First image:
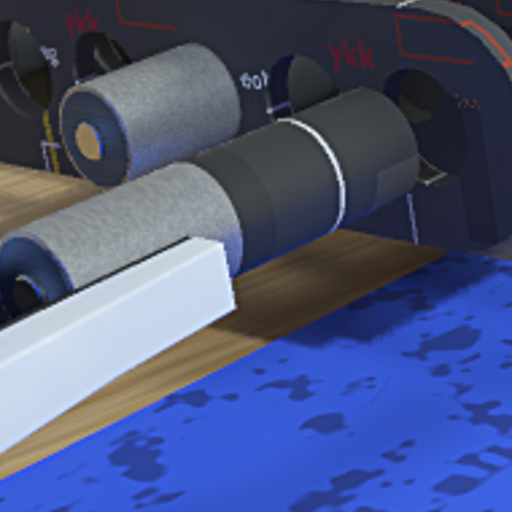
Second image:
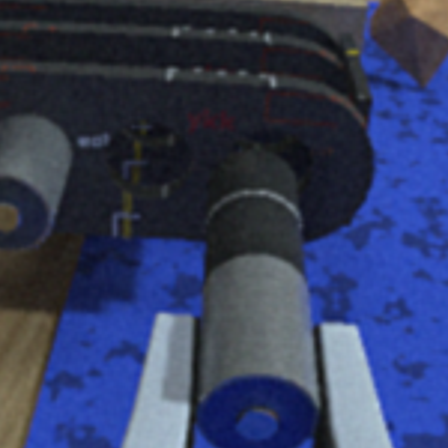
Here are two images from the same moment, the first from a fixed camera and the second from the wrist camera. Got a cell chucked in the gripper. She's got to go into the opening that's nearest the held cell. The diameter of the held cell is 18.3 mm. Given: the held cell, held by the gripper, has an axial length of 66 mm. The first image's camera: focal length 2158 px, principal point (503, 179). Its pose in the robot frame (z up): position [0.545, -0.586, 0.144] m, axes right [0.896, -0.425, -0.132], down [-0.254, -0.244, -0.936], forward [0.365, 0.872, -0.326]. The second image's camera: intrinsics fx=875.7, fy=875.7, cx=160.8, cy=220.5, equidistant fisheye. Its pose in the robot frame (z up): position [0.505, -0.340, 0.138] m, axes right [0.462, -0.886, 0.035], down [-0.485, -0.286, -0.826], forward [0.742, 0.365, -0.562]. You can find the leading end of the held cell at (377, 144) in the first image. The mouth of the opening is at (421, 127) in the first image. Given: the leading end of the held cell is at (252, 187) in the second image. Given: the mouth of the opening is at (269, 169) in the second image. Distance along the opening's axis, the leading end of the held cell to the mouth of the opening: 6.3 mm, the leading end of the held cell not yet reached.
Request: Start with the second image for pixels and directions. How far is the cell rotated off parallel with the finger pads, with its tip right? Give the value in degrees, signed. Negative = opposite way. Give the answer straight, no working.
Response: 0
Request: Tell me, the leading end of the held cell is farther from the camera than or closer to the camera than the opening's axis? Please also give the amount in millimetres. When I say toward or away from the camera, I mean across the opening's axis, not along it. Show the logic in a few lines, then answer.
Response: The second image: tip at (252, 187), opening at (269, 169)
The first image: tip at (377, 144), opening at (421, 127)
Let g be the gap along the axis, d the offset away from the second image's camera, and s the offset to the right in the second image
s ≈ -3.8 mm
In the second image it looks 3.6 mm out along the axis: 0.51 g + 0.86 d + 0.02 s = 3.6
In the first image it looks 7.2 mm out along the axis: 0.74 g + 0.18 d - 0.64 s = 7.2
Solving: g = 6.3 mm, d = 0.5 mm
So: 0.5 mm farther
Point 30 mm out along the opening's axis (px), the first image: (280, 192)
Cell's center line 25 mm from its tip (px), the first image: (257, 197)
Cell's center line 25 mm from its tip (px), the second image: (254, 259)
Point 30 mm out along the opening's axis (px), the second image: (275, 253)
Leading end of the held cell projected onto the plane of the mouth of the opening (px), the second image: (251, 172)
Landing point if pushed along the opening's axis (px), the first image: (405, 131)
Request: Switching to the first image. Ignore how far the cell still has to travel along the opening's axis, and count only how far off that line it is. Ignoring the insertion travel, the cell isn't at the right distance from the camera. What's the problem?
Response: It's too far from the camera.
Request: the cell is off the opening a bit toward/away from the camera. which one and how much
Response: away, 3.8 mm
